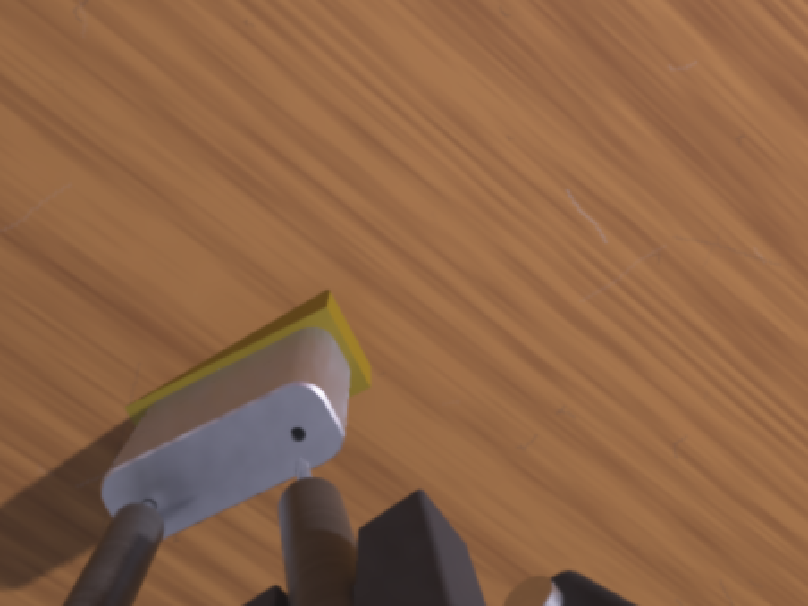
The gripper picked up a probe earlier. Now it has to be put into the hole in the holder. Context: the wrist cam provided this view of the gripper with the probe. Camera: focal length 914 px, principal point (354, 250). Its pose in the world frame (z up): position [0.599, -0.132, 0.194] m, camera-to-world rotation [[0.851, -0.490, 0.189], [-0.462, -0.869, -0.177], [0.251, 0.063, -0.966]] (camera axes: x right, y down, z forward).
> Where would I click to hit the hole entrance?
(297, 434)

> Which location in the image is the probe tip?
(300, 459)

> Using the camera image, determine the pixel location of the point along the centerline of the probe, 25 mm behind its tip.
(312, 515)

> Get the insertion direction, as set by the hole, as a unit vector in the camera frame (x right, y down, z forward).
[0.03, -0.21, 0.98]

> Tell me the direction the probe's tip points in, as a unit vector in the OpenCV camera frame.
[-0.13, -0.10, 0.99]

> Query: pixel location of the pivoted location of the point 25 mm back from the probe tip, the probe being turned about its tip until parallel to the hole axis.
(285, 534)

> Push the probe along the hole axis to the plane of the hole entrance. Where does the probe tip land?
(306, 430)

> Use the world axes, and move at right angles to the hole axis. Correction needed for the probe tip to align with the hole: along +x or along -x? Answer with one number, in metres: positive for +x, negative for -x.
-0.0017

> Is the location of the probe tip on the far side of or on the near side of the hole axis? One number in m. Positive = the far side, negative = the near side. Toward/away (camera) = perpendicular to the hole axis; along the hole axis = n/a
-0.0011

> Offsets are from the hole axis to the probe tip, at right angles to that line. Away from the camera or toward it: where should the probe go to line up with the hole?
Away from it

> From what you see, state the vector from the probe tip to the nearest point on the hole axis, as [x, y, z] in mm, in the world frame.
[-1.7, 0.0, -0.6]

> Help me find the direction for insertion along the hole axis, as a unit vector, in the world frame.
[0.31, 0.00, -0.95]

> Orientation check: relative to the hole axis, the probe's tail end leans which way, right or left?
Right

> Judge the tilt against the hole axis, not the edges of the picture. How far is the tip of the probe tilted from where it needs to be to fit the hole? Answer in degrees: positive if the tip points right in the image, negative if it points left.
-7.4°

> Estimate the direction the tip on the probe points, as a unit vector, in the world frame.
[0.13, -0.03, -0.99]

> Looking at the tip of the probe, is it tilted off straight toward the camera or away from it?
Away

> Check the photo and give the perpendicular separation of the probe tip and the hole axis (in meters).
0.0018 m
